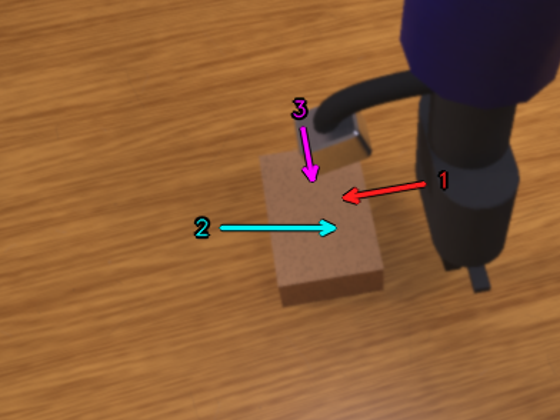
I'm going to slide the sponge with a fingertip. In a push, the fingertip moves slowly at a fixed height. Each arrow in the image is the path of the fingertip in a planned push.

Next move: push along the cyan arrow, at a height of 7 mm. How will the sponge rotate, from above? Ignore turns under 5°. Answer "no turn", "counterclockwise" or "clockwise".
no turn
